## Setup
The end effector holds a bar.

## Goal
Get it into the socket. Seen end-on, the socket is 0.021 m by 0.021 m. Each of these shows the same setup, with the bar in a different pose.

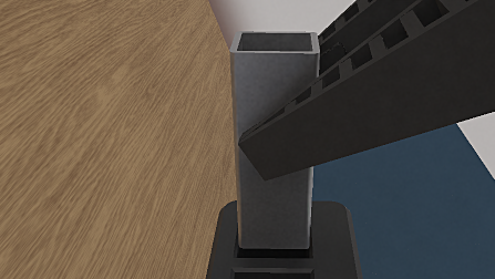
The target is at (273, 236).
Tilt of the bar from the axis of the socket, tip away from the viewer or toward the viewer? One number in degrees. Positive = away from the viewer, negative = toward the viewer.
0
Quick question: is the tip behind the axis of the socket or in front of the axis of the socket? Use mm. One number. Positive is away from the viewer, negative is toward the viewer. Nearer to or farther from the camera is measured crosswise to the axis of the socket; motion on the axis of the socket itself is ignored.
-0.2
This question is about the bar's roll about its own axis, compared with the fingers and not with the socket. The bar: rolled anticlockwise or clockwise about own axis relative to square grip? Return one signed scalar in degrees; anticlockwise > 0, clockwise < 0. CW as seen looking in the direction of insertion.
3

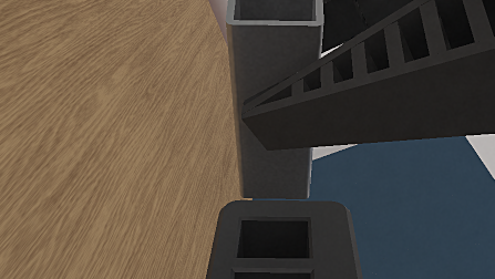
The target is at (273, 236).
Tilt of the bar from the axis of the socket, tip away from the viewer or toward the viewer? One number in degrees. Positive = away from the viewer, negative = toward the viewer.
19
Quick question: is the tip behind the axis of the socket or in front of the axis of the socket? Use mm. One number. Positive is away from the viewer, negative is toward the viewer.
10.8
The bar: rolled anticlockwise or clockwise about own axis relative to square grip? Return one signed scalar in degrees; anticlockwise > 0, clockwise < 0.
0

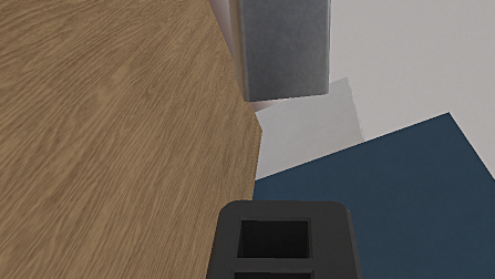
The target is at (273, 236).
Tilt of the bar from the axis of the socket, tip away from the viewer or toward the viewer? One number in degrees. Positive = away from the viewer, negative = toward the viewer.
0
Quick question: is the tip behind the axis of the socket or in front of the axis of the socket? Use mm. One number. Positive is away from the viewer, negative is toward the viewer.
-0.9

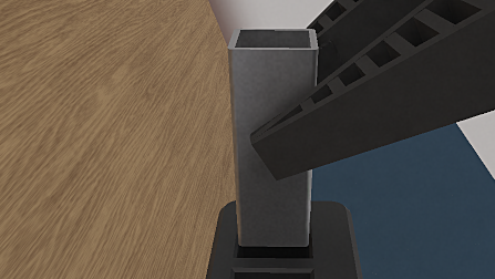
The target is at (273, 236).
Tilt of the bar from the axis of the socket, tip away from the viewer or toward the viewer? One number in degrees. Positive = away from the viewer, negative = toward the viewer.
0
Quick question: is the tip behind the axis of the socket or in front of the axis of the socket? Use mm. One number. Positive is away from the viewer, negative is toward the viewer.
-0.1
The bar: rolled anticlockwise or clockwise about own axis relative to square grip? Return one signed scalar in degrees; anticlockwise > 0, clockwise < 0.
-9

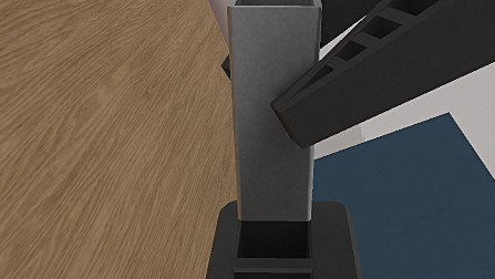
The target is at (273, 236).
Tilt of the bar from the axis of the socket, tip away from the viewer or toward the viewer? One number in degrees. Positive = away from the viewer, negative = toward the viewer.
0
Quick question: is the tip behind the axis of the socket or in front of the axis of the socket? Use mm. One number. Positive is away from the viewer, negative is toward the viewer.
0.2
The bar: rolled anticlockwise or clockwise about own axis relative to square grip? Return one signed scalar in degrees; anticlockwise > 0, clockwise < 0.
-26

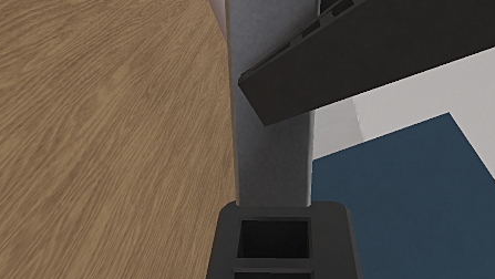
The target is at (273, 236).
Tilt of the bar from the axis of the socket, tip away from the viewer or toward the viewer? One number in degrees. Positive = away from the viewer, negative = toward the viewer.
0
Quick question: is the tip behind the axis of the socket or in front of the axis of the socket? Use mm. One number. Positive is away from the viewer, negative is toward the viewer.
0.0
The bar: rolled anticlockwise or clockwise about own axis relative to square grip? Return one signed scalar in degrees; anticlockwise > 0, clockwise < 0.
0

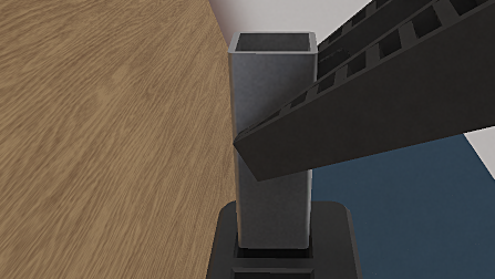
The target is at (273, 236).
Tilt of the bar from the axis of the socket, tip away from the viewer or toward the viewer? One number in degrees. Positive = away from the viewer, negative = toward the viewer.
0
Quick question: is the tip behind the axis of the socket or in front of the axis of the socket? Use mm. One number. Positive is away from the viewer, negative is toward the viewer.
0.1
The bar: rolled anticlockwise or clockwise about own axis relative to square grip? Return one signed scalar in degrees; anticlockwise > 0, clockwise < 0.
7

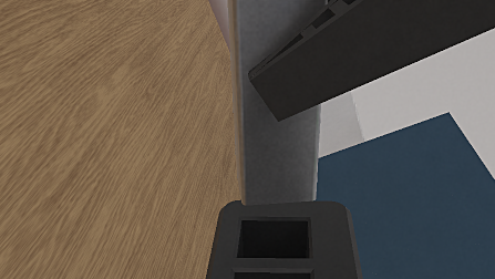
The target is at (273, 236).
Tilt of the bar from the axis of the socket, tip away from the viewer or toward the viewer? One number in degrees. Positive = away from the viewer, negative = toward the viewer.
0
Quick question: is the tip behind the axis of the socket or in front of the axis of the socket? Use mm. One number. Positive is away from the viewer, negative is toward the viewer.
-0.1
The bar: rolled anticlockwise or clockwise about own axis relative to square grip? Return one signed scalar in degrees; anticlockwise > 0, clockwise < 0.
0
